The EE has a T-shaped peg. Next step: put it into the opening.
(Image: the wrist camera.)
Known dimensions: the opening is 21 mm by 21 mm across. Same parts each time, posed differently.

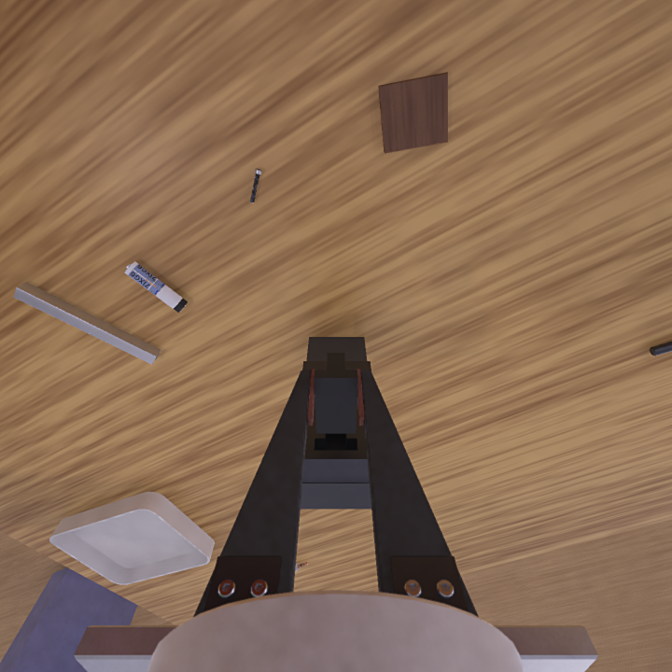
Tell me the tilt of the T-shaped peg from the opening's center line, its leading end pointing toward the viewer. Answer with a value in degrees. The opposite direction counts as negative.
0
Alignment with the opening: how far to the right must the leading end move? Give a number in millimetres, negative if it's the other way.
0.0
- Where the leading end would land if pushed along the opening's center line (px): (336, 433)
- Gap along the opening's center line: 10.2 mm

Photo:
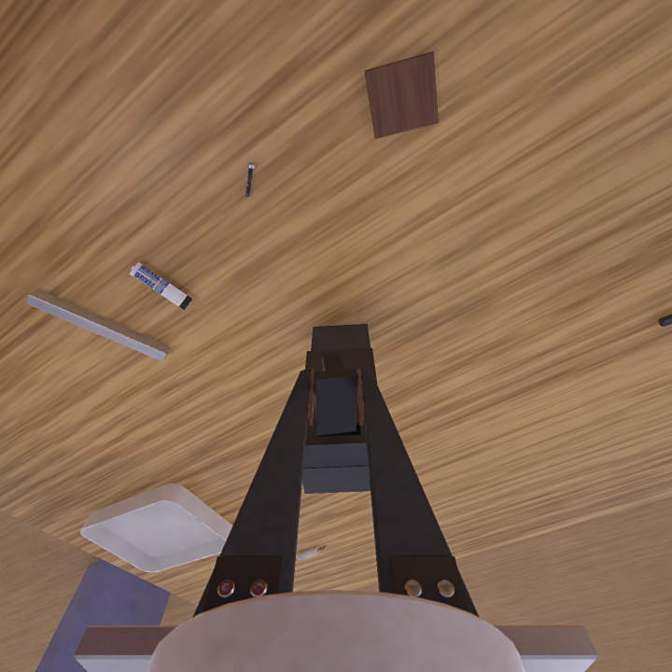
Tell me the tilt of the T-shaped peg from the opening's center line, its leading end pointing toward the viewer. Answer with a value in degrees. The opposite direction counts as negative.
+2
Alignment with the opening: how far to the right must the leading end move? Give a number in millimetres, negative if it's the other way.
+2.8
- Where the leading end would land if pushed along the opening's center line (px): (334, 430)
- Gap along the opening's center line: 8.4 mm

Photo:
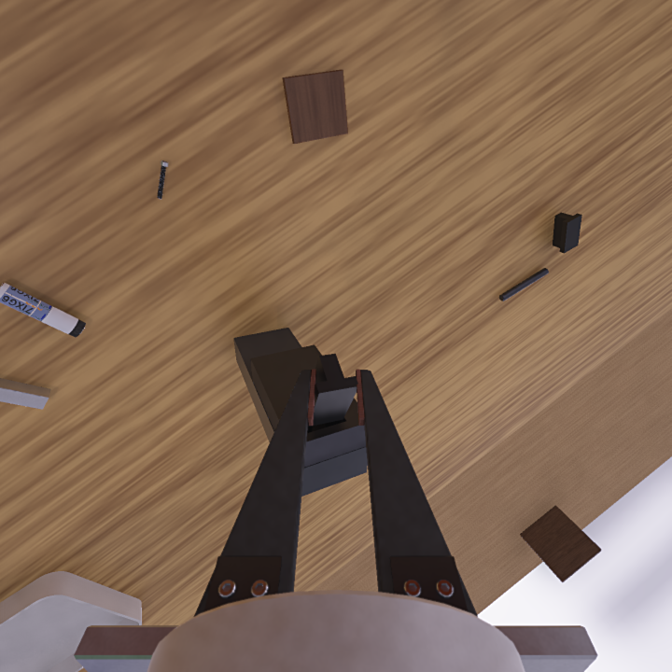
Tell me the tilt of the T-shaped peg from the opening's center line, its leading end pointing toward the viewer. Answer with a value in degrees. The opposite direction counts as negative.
-20
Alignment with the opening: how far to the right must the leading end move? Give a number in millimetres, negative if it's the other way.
-0.4
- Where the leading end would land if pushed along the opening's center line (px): (320, 414)
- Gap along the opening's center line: 5.5 mm

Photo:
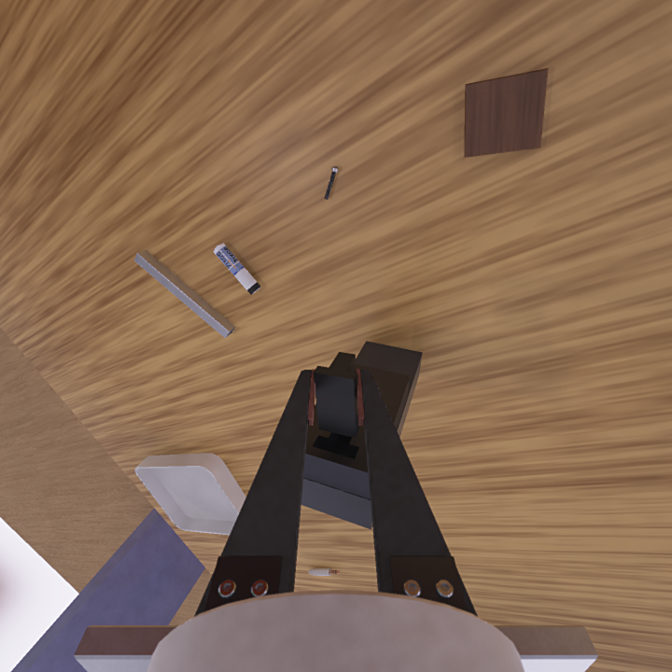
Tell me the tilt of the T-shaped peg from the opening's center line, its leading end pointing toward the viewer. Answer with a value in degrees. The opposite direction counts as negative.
+1
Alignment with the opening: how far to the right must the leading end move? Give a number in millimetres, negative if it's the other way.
-1.2
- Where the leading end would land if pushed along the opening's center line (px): (343, 430)
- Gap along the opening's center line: 6.6 mm

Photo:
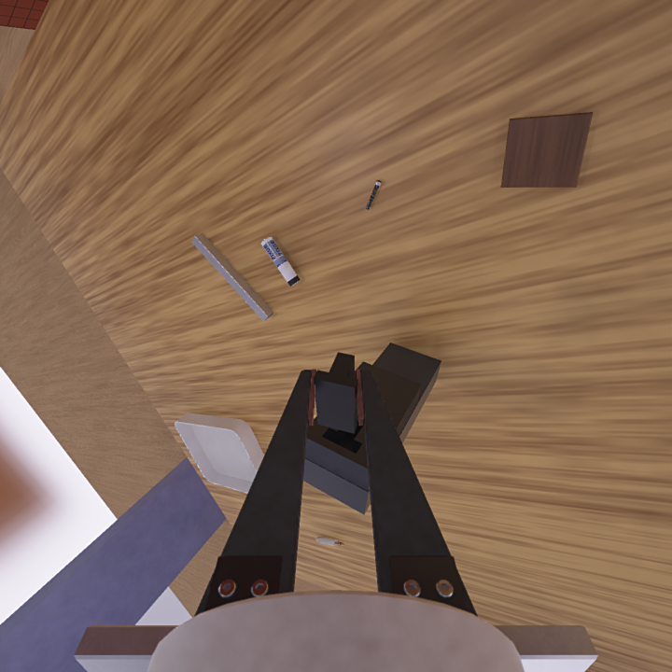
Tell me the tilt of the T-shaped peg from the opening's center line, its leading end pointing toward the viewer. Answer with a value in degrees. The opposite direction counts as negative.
-8
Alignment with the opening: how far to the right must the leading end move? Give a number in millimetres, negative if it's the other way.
+4.3
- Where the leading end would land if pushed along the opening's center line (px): (338, 444)
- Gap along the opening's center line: 23.0 mm

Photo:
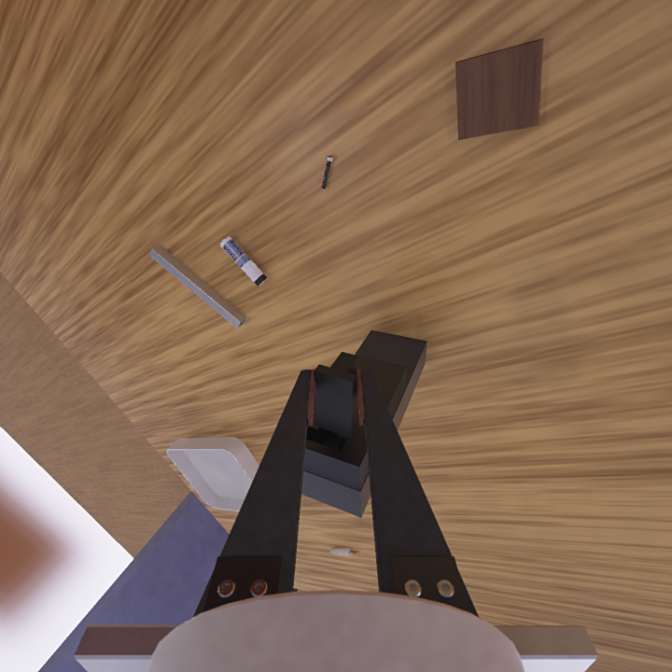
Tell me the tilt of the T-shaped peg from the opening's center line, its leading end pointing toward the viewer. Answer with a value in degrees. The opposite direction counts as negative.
+1
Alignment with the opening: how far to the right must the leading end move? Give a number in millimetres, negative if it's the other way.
-6.0
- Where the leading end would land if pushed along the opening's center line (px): (341, 427)
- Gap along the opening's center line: 5.5 mm

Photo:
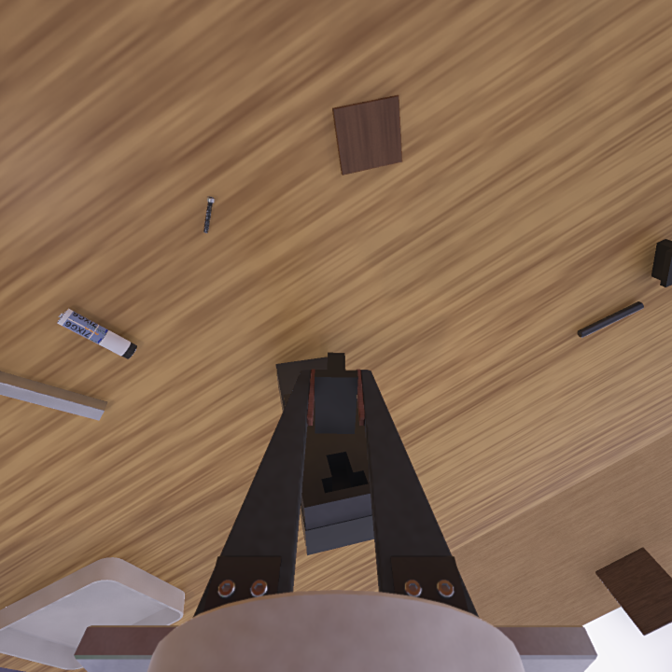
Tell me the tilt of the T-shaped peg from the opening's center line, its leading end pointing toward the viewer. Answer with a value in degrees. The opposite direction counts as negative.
+1
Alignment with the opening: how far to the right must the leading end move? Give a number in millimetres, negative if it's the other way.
+3.2
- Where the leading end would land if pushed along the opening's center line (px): (335, 448)
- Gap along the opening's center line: 20.6 mm

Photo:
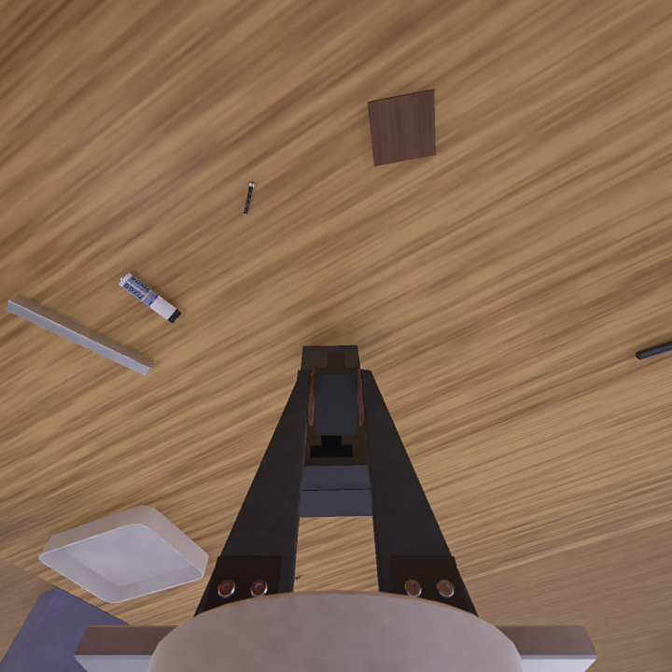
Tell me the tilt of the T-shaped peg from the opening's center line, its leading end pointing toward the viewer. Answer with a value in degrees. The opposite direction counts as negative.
+4
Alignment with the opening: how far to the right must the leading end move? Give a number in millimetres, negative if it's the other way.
-2.2
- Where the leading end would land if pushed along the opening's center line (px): (335, 444)
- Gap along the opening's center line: 15.0 mm
